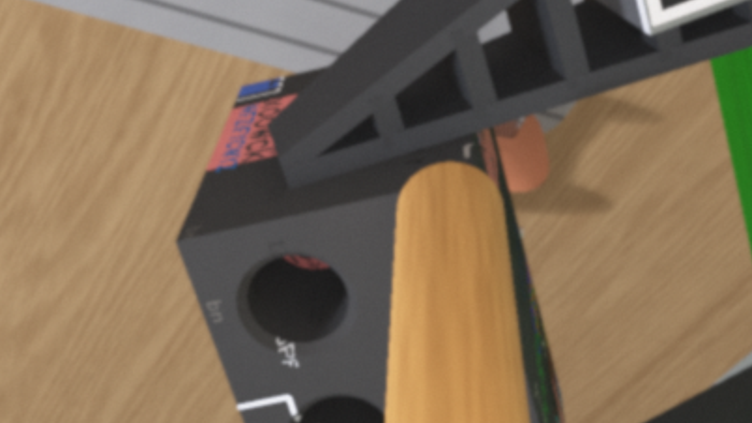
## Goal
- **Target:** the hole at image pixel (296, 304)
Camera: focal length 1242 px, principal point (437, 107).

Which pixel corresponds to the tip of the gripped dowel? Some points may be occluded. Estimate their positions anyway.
(450, 210)
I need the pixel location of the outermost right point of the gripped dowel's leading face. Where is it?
(502, 216)
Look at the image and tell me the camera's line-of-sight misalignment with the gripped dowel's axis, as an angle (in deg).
26
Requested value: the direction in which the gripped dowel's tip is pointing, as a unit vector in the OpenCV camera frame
[-0.01, -0.36, 0.93]
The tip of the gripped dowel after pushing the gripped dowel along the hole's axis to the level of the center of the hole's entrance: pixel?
(450, 200)
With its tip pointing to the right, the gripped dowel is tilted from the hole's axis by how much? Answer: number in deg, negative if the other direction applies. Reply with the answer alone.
-1
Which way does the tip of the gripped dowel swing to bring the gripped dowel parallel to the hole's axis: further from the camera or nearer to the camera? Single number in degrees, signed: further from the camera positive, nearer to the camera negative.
-2
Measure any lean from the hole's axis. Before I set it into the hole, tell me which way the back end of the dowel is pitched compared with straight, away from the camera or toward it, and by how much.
Toward the camera by 2°
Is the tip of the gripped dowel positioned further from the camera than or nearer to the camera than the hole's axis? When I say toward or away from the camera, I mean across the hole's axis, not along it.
nearer
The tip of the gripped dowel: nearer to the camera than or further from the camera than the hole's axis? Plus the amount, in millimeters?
17 mm nearer
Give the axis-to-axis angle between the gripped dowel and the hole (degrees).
2
